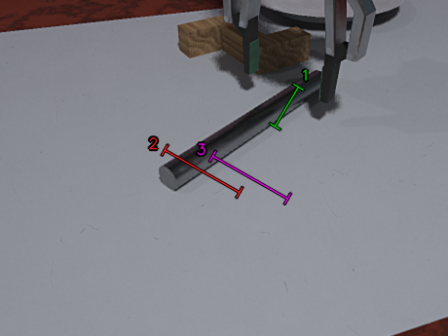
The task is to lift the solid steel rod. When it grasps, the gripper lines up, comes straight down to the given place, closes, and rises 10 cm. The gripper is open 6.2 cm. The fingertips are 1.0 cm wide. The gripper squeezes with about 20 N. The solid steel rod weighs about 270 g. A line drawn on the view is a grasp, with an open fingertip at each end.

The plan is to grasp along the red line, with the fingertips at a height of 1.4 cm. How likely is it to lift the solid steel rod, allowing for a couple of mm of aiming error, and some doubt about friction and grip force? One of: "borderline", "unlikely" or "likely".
unlikely
